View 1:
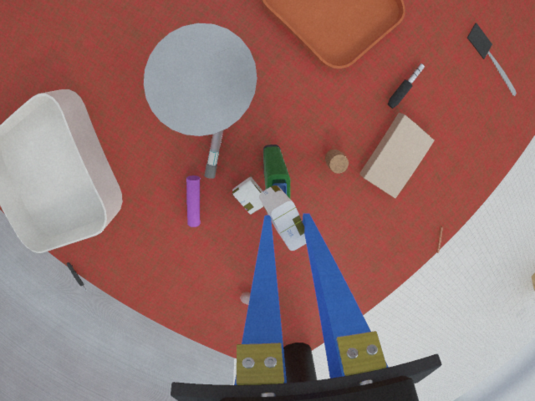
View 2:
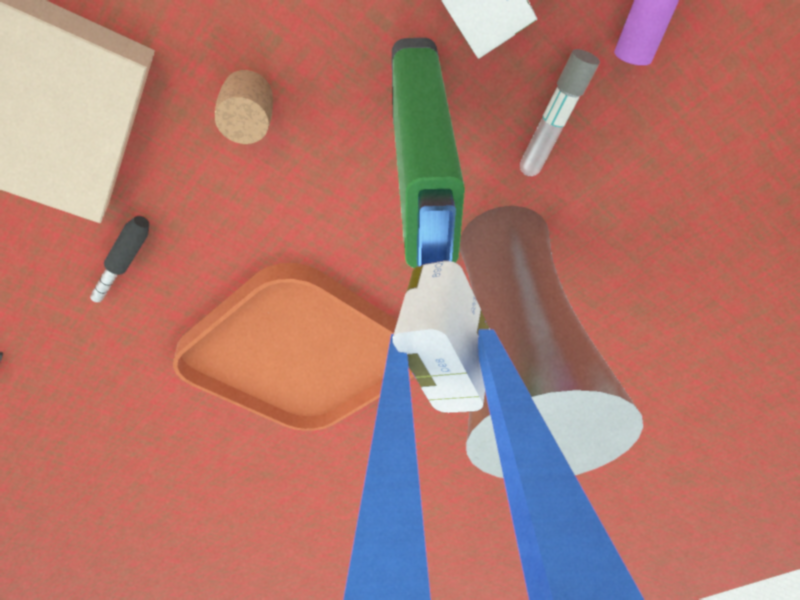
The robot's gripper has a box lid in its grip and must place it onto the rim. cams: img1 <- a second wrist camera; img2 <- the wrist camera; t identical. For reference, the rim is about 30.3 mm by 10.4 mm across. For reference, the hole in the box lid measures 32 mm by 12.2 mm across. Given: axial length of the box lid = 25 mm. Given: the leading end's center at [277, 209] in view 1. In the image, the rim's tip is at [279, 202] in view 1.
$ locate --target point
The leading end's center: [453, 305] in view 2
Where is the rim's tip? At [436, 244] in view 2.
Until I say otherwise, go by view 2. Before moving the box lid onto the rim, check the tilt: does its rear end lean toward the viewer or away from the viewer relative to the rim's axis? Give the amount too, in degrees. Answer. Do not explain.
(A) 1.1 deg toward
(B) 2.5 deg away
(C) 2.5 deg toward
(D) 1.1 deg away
C
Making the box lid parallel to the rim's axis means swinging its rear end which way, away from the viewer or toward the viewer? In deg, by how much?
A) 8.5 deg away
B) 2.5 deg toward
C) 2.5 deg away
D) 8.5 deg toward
C
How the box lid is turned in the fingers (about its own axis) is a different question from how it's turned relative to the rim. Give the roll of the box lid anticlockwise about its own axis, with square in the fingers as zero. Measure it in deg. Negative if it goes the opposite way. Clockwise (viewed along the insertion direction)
23.5
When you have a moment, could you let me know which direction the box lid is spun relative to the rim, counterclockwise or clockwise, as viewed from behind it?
Counterclockwise
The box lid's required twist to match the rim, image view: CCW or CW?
CW
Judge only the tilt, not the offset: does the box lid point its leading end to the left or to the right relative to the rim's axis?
Right
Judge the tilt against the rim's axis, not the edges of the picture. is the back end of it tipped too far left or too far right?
left
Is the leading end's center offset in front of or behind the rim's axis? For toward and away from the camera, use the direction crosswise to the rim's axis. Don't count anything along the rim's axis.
Behind
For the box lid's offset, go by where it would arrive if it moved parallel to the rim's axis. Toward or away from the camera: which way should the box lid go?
Toward the camera
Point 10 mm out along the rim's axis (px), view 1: [281, 208]
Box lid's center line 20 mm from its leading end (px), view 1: [288, 223]
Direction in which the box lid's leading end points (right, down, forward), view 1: [-0.30, -0.41, 0.86]
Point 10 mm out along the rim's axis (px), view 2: [439, 267]
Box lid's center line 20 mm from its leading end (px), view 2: [442, 359]
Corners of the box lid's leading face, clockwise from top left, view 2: [407, 267], [457, 258], [495, 341], [450, 346]
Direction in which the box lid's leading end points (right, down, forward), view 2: [0.21, -0.72, 0.66]
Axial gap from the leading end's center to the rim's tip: 20.9 mm
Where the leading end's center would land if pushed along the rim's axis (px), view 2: [446, 256]
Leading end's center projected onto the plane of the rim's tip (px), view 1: [275, 196]
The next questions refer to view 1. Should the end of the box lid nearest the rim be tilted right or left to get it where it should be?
right
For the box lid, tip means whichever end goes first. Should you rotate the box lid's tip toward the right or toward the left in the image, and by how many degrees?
Toward the right, 14.9°
